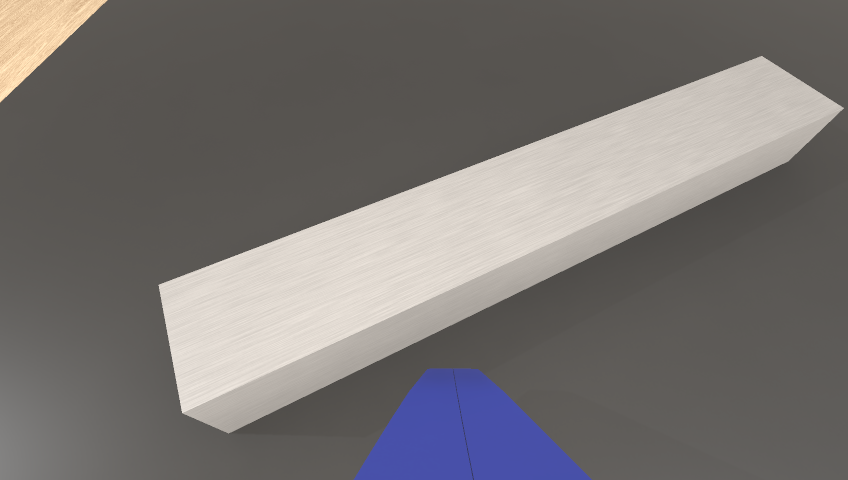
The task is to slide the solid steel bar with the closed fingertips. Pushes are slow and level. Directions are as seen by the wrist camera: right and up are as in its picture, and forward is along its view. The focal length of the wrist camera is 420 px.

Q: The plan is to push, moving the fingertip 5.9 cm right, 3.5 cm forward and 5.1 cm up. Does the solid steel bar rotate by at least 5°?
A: No

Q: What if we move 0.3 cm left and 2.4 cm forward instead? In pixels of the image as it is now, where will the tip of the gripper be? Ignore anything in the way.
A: [440, 353]
